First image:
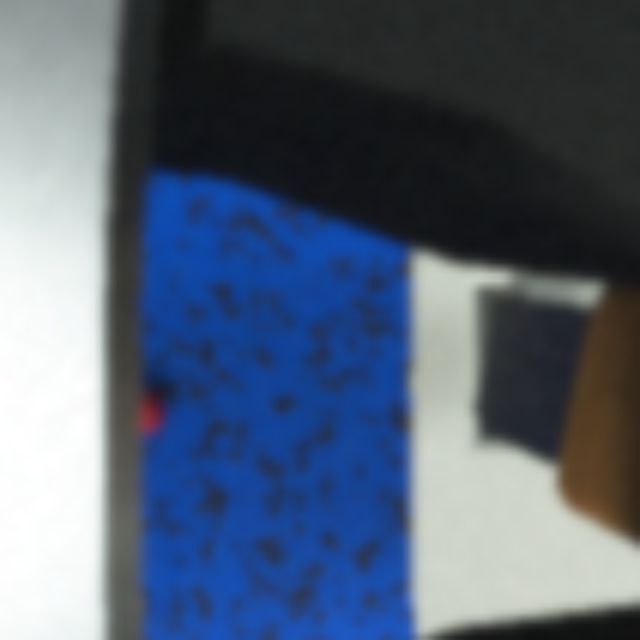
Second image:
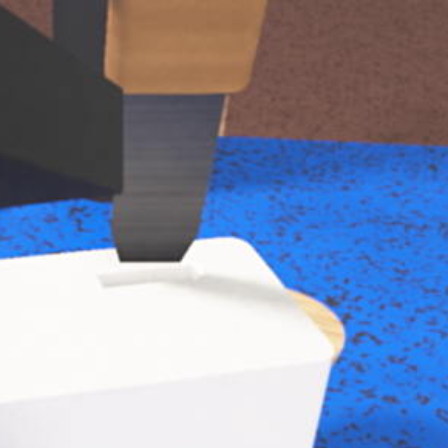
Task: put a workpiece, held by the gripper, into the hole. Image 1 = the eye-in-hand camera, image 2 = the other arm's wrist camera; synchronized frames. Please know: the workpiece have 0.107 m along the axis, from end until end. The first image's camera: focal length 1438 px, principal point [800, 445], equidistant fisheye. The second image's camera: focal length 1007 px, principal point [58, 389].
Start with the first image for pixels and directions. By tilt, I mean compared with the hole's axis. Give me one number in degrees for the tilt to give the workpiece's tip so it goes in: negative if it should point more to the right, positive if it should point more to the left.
-21.1°
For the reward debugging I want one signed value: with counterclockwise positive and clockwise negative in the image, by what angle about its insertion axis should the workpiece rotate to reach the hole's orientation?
12.5°
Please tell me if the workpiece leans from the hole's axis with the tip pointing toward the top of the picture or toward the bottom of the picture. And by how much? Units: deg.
up, 5.7 degrees
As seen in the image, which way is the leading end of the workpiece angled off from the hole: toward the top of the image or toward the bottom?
top
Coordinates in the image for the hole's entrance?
[498, 361]
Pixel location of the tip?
[487, 361]
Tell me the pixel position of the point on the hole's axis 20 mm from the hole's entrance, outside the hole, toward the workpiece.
[479, 357]
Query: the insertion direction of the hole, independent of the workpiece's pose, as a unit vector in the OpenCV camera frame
[-0.12, -0.04, 0.99]
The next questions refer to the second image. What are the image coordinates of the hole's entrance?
[150, 273]
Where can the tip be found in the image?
[149, 260]
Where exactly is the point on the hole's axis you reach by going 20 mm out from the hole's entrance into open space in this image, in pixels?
[160, 164]
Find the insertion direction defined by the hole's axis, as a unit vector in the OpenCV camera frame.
[-0.02, 0.80, 0.59]
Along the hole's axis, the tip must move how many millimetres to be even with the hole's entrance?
1.9 mm
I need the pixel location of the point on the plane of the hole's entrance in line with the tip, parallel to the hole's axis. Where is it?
[149, 270]
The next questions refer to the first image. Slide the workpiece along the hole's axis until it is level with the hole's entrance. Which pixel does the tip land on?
[489, 361]
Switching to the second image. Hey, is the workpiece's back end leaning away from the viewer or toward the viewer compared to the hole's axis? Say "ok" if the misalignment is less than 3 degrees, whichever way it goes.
toward
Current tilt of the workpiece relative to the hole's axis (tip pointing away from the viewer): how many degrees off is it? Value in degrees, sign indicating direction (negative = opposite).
21.9
